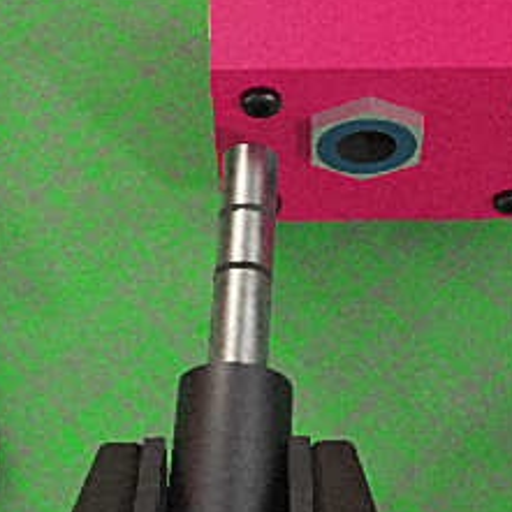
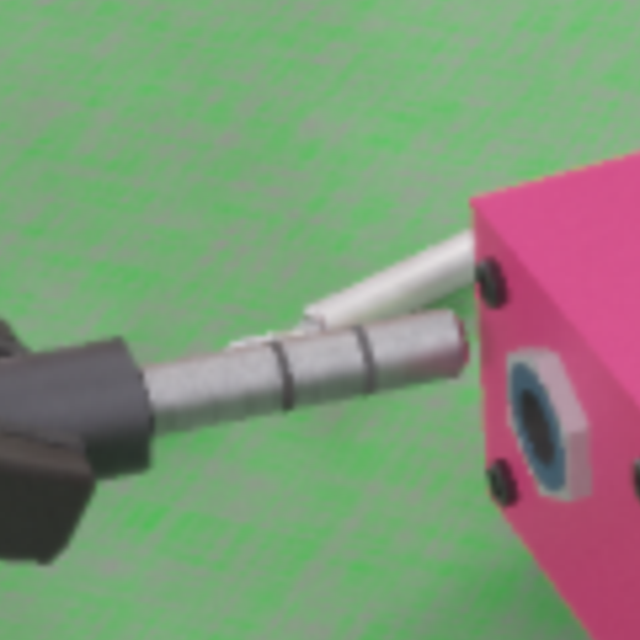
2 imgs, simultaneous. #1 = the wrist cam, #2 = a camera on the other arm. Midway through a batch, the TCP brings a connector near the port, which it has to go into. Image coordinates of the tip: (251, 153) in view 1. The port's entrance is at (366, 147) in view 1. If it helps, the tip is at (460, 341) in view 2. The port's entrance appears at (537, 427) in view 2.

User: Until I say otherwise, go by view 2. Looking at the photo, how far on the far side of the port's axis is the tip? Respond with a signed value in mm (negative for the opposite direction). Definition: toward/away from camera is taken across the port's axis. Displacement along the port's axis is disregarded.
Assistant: 9.7

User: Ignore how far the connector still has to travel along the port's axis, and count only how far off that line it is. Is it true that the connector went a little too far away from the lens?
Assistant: Yes

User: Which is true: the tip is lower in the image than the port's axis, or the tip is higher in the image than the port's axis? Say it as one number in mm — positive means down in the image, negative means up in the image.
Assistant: -9.2

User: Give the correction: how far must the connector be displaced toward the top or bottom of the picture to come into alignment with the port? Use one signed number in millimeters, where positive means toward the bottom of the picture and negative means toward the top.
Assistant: +9.2 mm
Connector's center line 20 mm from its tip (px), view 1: (241, 304)
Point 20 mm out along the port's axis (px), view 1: (373, 302)
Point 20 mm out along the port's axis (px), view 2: (322, 493)
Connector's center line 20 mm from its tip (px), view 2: (244, 382)
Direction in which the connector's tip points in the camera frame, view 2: [0.92, -0.22, 0.33]
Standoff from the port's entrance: 1.4 mm
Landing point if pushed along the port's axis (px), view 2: (474, 336)
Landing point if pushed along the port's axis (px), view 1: (251, 143)
